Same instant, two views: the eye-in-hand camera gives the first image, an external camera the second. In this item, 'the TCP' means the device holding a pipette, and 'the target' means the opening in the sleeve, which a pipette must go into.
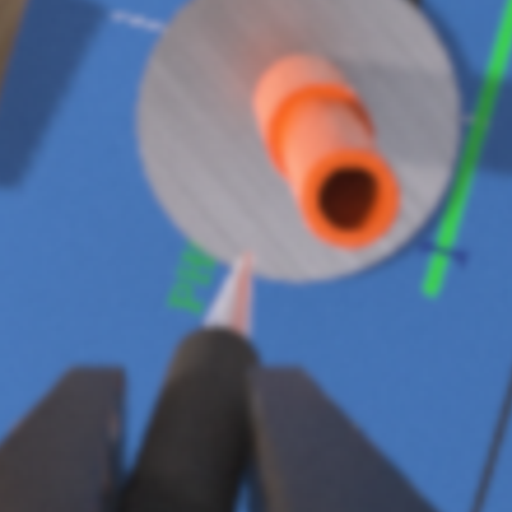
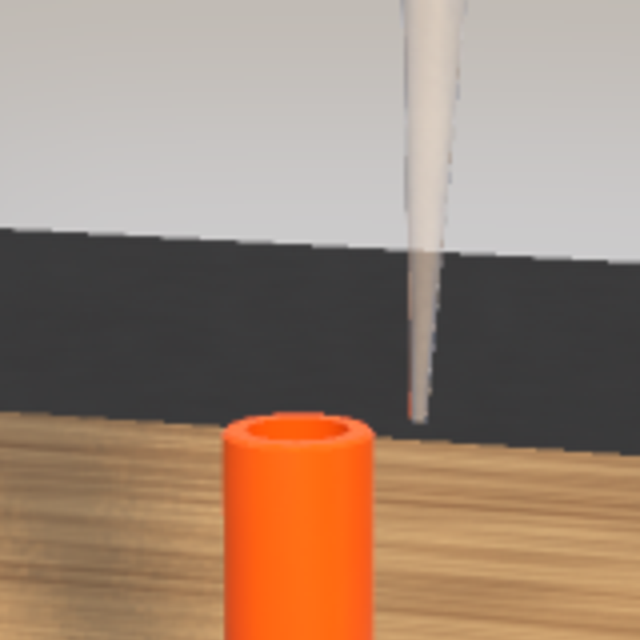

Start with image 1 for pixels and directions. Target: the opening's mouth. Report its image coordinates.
(350, 198)
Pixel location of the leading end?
(247, 255)
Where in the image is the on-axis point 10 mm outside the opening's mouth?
(358, 215)
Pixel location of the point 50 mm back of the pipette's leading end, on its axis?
(214, 378)
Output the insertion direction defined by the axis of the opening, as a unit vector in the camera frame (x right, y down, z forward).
[0.00, 0.00, 1.00]
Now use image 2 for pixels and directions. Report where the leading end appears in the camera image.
(418, 420)
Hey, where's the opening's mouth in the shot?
(297, 429)
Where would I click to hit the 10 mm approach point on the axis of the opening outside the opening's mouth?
(297, 313)
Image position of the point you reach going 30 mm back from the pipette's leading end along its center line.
(432, 58)
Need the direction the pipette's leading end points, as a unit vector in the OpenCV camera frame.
[-0.02, 0.93, 0.36]
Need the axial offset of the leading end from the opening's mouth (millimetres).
3 mm
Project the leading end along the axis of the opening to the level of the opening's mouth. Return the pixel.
(418, 457)
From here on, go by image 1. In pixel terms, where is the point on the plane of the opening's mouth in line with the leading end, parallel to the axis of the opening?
(246, 249)
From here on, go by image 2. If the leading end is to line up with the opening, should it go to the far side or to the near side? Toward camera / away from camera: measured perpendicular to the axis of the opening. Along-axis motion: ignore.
Far side
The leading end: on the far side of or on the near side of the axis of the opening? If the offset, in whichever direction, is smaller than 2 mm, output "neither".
Near side
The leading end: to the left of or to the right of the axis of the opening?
Right
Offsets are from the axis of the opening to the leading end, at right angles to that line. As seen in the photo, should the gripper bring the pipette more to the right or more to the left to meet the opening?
It should bring it more to the left.
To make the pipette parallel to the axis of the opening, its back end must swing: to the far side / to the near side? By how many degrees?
Far side, 6°
